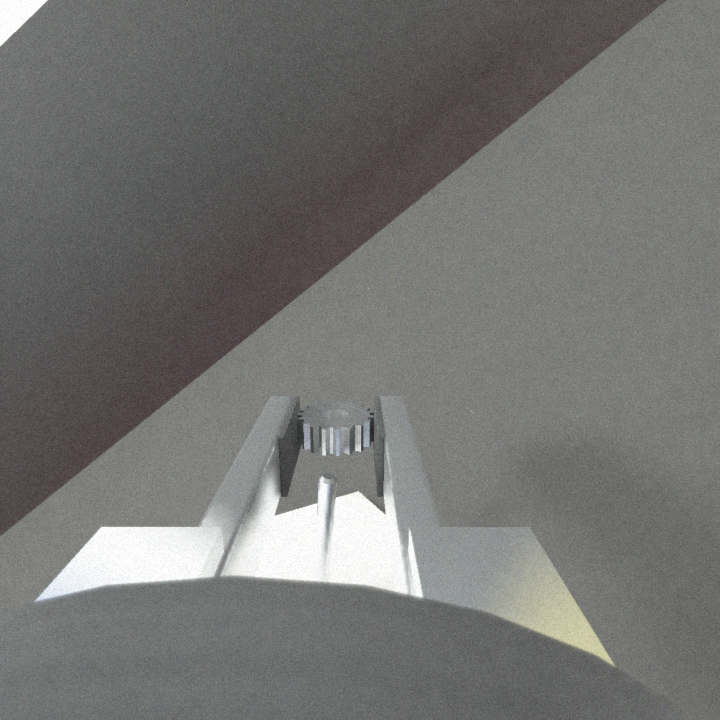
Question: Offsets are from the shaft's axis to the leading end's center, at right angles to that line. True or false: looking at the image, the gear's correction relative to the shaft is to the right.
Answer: False
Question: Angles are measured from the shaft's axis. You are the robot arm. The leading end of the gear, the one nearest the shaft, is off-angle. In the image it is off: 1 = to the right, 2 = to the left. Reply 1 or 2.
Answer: 1
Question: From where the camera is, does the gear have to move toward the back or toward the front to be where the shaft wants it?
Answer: back
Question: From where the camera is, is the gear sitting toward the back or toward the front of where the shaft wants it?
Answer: front
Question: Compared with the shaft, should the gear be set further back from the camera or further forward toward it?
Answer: Further back
